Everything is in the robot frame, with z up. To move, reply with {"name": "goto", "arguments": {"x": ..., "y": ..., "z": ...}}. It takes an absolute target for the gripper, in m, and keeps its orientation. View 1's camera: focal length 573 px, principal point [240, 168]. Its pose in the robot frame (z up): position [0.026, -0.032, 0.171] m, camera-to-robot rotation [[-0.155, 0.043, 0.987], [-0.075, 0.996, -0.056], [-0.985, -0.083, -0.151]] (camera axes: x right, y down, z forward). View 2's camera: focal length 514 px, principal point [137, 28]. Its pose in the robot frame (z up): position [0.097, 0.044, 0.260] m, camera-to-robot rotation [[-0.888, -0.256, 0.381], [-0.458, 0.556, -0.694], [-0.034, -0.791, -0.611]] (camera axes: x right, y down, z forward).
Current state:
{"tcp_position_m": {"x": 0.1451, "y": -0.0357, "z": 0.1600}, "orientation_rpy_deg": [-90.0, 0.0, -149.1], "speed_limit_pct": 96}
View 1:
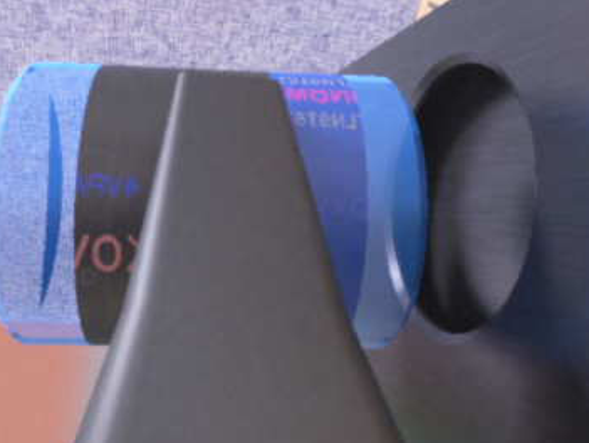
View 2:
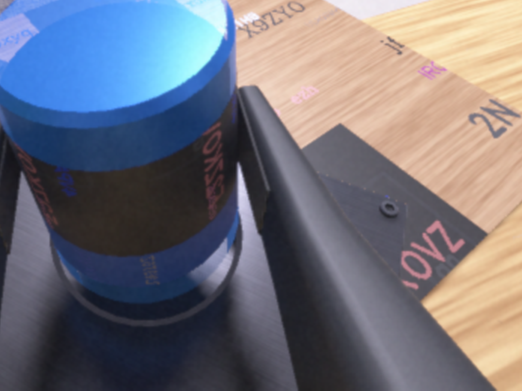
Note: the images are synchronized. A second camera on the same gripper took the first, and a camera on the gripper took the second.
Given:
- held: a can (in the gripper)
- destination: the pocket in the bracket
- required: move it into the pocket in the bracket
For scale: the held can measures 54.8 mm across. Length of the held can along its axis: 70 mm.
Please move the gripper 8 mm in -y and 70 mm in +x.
{"name": "goto", "arguments": {"x": 0.2151, "y": -0.0437, "z": 0.1600}}

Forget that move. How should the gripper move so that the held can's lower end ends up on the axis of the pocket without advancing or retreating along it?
{"name": "goto", "arguments": {"x": 0.1473, "y": -0.0399, "z": 0.1600}}
